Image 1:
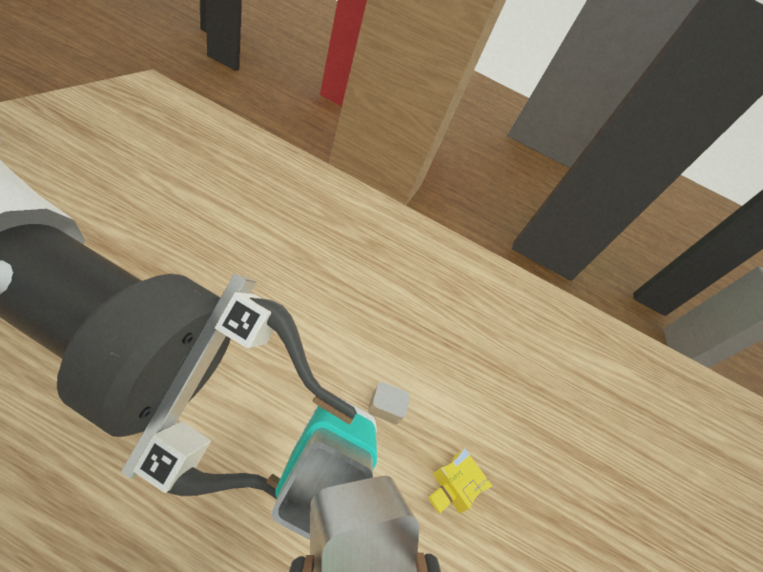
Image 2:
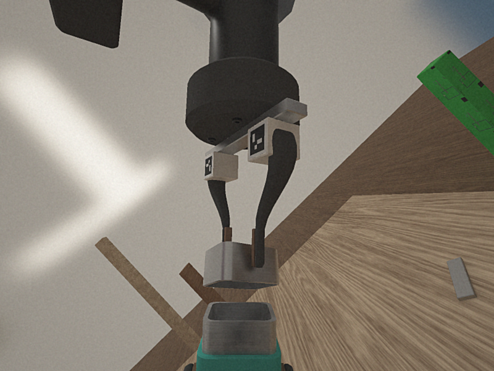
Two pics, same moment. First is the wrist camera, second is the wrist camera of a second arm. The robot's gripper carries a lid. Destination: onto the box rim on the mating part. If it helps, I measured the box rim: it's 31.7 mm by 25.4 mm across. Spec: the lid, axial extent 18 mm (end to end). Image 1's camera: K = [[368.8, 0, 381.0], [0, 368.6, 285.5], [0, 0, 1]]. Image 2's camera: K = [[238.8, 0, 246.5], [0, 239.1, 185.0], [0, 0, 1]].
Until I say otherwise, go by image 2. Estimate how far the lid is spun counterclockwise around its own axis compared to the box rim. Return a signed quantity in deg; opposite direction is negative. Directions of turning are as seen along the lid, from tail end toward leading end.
29
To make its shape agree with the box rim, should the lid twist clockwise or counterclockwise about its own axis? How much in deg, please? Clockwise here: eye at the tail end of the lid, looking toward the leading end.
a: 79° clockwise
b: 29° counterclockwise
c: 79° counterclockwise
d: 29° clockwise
d
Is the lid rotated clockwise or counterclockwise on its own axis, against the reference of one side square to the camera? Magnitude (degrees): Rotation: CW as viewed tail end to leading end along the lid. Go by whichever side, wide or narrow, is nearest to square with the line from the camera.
29° counterclockwise
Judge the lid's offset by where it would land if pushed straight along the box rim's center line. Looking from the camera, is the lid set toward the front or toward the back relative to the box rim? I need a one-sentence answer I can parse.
It is set toward the back.
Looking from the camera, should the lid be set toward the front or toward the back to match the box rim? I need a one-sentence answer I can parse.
It should be set toward the front.
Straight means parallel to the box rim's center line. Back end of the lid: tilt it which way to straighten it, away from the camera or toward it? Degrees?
Toward the camera, 21°
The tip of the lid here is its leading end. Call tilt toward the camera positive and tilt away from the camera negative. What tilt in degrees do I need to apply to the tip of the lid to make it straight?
-21°
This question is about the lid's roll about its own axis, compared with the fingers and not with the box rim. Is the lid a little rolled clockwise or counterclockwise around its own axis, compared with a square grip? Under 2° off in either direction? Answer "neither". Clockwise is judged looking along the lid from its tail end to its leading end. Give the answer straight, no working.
neither
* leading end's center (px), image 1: (353, 528)
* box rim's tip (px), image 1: (322, 495)
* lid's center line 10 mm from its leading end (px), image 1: (362, 554)
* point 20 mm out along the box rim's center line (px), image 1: (314, 534)
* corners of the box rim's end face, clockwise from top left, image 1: (313, 437), (376, 472), (331, 552), (267, 517)
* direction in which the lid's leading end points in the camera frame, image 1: [-0.35, -0.17, 0.92]
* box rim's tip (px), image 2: (239, 310)
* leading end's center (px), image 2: (240, 285)
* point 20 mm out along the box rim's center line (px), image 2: (240, 266)
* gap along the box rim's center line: 8 mm
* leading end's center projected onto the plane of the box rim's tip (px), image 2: (240, 301)
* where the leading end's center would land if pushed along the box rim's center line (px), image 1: (354, 513)
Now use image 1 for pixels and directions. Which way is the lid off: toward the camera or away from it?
Away from the camera, 5 mm.
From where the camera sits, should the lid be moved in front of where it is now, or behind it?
in front
